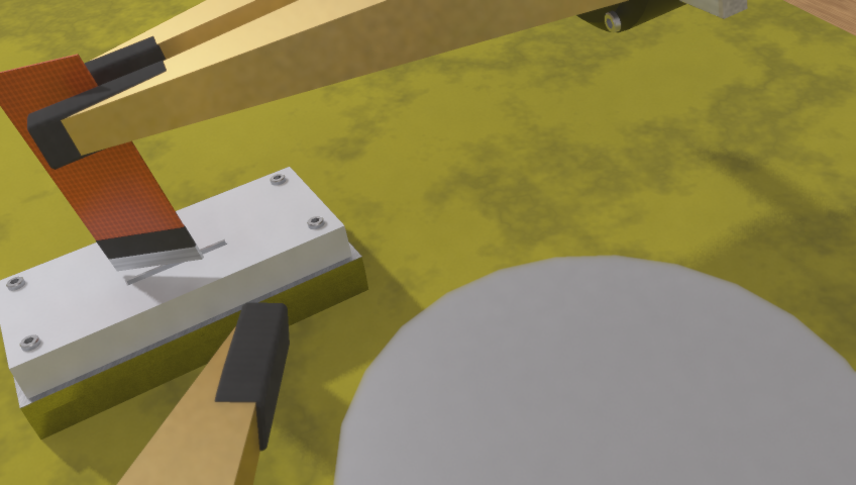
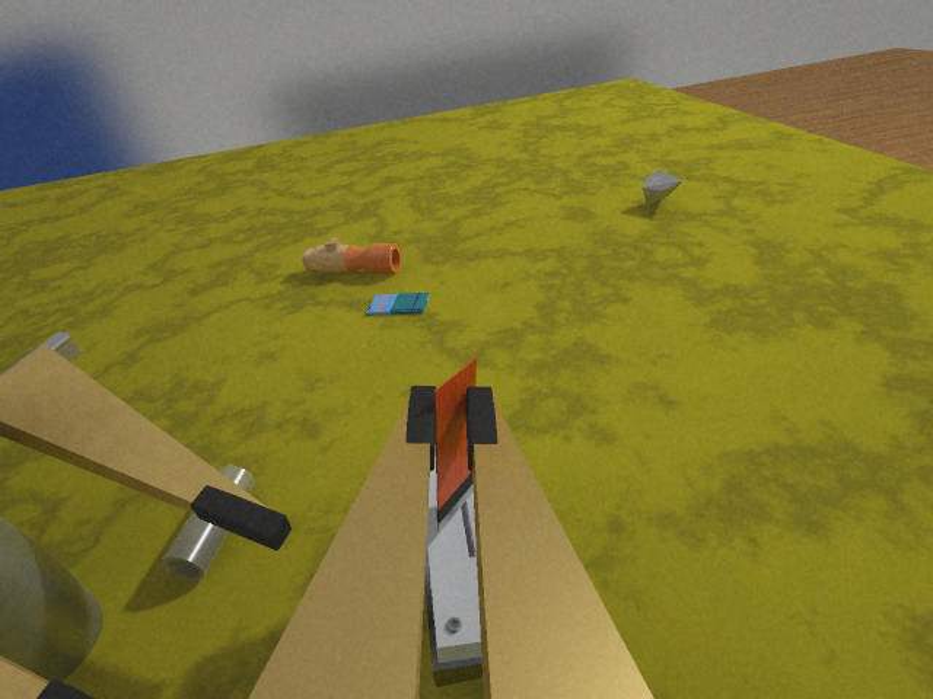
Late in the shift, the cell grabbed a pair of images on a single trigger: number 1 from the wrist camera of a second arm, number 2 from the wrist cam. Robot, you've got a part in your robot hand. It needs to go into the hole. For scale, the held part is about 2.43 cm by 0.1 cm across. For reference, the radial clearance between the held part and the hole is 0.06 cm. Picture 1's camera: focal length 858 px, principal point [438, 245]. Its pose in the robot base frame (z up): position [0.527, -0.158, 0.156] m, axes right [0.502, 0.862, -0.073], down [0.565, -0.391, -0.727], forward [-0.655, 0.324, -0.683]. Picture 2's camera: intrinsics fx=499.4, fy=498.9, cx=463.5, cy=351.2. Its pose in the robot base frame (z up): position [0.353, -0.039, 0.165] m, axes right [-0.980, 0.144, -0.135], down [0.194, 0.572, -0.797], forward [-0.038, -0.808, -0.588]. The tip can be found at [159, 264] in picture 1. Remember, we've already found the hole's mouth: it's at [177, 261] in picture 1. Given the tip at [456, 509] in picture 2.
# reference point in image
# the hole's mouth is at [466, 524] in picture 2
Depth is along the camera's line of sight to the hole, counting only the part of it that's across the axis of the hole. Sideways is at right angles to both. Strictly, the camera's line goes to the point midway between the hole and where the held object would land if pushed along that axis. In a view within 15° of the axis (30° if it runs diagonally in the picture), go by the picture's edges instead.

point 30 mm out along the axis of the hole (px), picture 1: [135, 157]
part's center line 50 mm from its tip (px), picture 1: [43, 88]
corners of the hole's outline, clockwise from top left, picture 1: [126, 280], [224, 239], [227, 243], [128, 284]
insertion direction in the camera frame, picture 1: [0.15, 0.80, 0.58]
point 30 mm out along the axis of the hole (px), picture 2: [468, 466]
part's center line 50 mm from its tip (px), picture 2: [456, 388]
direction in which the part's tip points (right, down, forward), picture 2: [0.00, 0.90, 0.44]
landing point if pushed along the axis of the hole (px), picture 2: [456, 515]
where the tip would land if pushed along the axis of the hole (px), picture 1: [164, 274]

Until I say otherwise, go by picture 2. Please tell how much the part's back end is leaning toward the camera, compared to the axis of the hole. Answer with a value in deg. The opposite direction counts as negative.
-8.9

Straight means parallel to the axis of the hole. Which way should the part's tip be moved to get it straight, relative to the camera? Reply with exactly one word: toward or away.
away

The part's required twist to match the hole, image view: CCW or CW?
CCW

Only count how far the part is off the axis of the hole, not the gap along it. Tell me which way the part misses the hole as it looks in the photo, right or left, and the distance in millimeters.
Left, 3.6 millimeters

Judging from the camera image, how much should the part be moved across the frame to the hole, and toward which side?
3.6 mm toward the right

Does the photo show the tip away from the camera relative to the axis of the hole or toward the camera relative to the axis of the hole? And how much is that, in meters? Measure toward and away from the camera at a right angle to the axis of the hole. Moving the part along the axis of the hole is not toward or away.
away, 0.0037 m

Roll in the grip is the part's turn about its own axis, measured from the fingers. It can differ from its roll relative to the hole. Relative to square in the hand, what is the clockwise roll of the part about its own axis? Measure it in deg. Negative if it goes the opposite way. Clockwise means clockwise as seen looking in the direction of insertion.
+31.6

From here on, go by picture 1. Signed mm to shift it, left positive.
-4.0 mm
